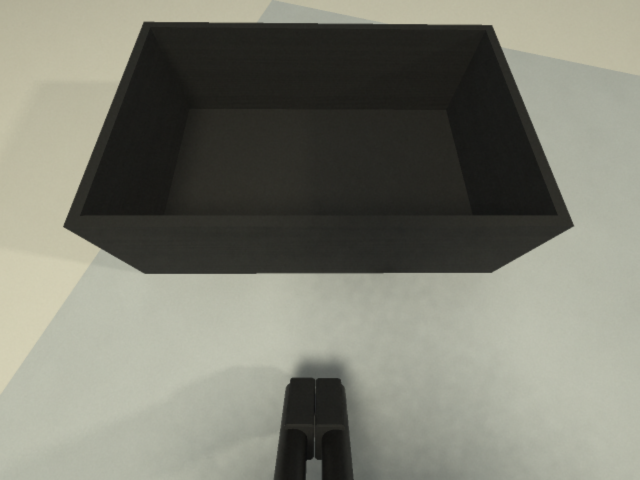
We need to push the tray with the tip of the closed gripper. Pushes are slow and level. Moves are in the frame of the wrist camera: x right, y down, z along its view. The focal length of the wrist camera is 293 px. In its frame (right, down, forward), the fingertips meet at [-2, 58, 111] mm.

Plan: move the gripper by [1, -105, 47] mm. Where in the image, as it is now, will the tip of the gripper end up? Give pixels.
[318, 153]

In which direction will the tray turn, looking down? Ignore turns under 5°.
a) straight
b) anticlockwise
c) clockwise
a

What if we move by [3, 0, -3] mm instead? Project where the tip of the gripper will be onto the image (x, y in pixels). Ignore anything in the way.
[323, 397]
